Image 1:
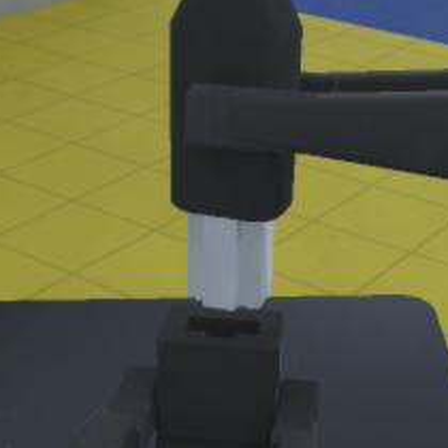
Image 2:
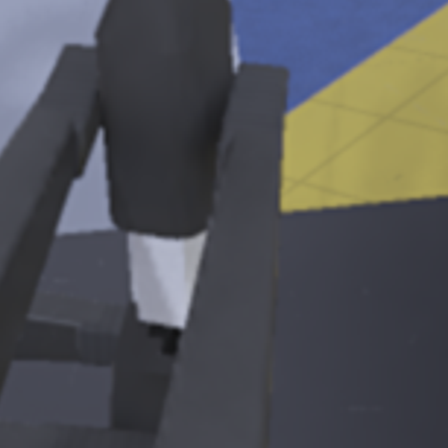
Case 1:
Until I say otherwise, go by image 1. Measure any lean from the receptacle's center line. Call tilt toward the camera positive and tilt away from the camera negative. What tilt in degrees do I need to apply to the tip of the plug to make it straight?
+6°

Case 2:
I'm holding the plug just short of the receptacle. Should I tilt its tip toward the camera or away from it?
Toward the camera.

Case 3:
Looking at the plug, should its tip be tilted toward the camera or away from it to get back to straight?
toward

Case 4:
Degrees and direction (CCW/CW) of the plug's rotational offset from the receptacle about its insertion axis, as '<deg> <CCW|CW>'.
13 CW

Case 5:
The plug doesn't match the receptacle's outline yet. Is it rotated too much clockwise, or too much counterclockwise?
It's rotated too much clockwise.

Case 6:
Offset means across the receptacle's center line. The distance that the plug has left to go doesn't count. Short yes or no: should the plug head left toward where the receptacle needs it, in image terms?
Yes

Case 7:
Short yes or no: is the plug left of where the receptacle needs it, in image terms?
No

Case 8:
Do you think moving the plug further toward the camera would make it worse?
Yes
